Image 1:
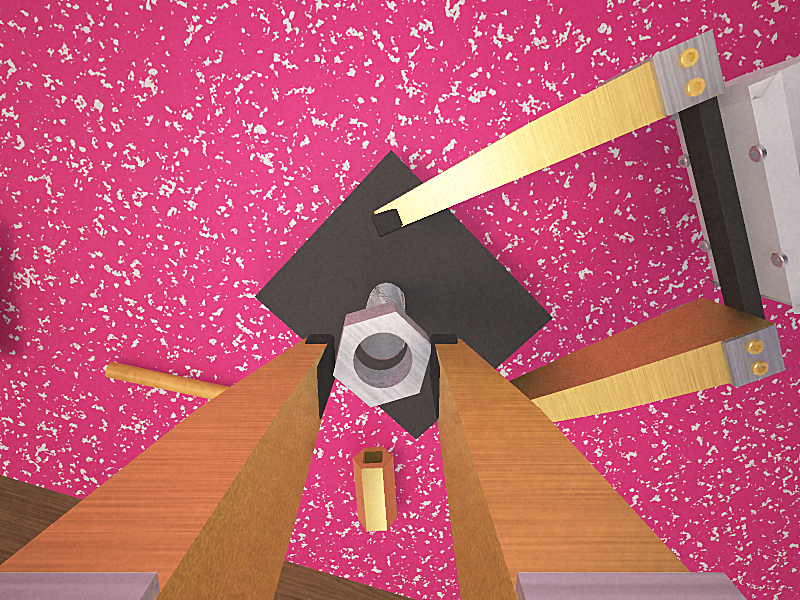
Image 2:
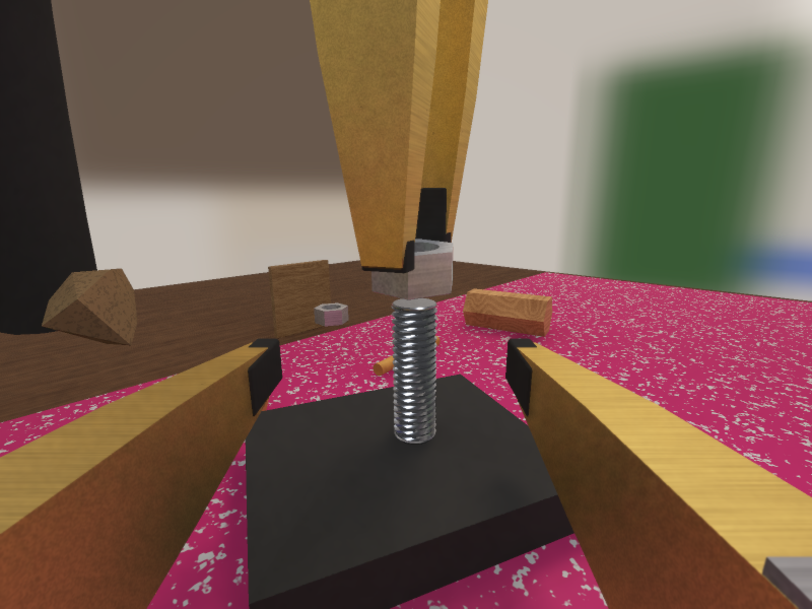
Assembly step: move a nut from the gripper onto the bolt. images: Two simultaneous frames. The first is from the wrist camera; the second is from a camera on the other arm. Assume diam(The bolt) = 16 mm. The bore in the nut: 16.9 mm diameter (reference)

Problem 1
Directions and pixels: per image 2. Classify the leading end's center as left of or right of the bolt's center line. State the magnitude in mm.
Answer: 0 mm
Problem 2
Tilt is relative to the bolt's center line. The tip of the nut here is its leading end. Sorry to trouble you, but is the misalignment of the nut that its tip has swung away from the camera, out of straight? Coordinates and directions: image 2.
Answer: Yes
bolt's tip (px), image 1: [382, 338]
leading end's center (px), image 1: [380, 345]
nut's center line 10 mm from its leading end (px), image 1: [382, 356]
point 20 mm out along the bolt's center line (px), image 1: [379, 362]
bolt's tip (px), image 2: [414, 302]
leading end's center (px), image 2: [413, 286]
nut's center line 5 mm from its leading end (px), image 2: [413, 272]
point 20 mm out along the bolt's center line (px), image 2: [414, 243]
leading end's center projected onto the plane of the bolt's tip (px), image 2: [413, 302]
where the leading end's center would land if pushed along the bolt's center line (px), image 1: [381, 339]
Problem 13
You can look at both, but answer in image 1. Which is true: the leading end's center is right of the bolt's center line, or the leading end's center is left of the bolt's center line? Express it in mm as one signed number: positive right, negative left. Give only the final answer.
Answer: 0
